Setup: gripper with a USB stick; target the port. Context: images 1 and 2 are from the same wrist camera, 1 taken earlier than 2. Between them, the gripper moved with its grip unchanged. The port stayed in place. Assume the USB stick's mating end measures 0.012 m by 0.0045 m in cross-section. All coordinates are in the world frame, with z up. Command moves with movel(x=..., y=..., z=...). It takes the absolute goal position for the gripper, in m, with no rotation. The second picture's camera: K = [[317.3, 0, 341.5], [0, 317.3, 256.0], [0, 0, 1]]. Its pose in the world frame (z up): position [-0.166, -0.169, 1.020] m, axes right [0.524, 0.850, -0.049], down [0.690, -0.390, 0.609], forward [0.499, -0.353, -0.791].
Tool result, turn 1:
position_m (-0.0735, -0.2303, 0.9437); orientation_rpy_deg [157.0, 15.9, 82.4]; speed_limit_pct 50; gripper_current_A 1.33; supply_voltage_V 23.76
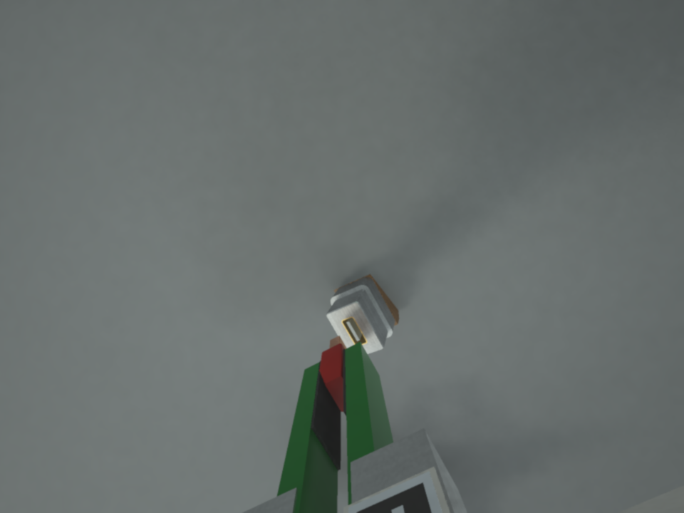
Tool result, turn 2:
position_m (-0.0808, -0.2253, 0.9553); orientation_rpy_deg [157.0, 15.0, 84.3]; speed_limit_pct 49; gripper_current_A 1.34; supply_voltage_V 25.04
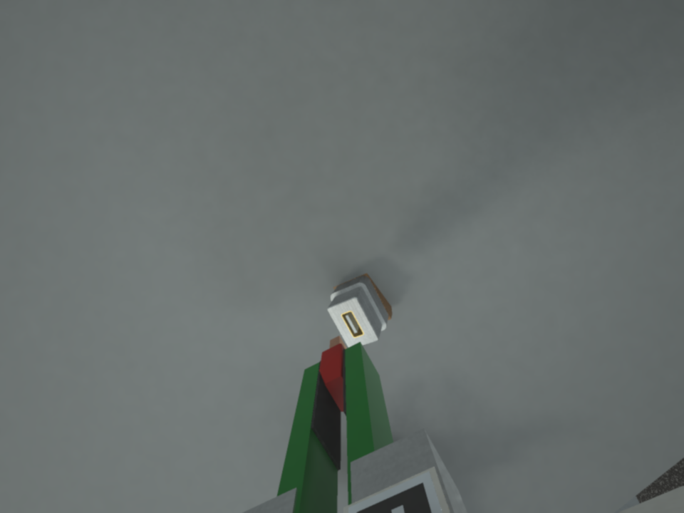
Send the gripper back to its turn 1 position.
movel(x=-0.0735, y=-0.2303, z=0.9437)

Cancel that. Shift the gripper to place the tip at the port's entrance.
movel(x=-0.0728, y=-0.2253, z=0.9361)

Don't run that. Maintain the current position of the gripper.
movel(x=-0.0808, y=-0.2253, z=0.9553)

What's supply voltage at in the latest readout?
25.04 V
